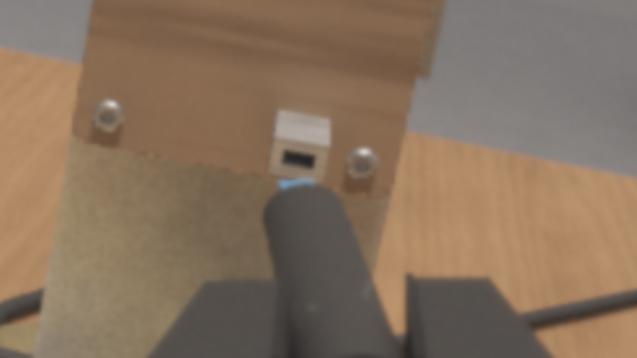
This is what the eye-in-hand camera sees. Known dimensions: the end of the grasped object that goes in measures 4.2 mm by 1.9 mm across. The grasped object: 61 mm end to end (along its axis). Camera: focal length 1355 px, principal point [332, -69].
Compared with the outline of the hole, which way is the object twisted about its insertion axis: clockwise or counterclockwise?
It's twisted counterclockwise.
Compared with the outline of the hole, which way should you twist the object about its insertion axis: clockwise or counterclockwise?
Twist it clockwise.
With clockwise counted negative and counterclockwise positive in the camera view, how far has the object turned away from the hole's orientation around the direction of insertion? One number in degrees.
+12°
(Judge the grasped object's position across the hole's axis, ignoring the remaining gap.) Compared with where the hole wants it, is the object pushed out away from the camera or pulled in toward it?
Pulled in
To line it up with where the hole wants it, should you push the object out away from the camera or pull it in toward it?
Push out
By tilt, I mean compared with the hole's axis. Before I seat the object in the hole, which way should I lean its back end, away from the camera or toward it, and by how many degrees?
Away from the camera, by 5 degrees.
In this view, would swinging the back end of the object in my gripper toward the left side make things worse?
No
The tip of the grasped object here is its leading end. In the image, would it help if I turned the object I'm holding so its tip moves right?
Yes
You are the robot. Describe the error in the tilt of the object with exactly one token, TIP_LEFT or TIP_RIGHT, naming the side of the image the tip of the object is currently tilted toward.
TIP_LEFT
